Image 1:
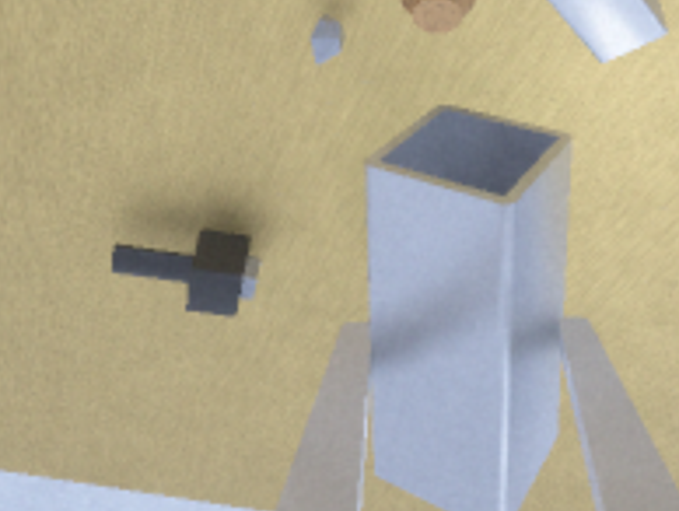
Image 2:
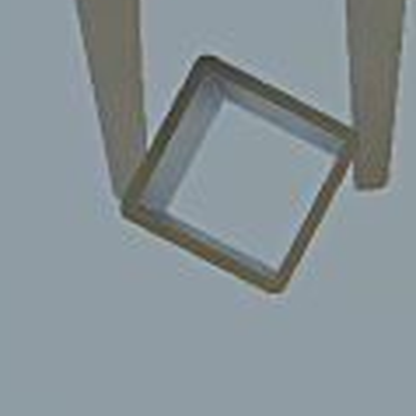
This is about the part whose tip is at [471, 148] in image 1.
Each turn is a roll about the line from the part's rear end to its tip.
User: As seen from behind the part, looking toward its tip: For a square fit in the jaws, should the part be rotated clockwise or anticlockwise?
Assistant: clockwise

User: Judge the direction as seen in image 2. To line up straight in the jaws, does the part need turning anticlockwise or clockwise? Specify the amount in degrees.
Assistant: 30 deg anticlockwise

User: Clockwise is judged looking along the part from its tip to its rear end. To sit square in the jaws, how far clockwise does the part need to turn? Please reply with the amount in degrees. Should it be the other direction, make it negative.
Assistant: -30

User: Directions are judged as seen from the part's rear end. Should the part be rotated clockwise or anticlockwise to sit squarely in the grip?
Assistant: clockwise
